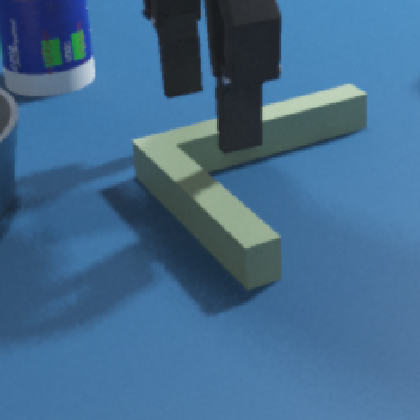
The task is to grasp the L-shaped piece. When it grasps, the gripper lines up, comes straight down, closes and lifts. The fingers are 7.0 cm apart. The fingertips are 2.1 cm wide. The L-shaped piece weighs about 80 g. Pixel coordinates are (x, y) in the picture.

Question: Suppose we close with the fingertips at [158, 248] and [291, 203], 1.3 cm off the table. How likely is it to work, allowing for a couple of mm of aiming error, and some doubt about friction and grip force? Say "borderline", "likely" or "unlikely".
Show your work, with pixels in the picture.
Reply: Way in: clear.
The fingers overlap it by 0.9 cm from their tips.
Width at the pads: 1.7 cm
Once gripped, the pads press on it head-on.
Weight: about 80 g
Center of mass: [236, 164], 6.4 cm horizontally from the middle of where it's gripped
The pads can hold that.
Answer: likely
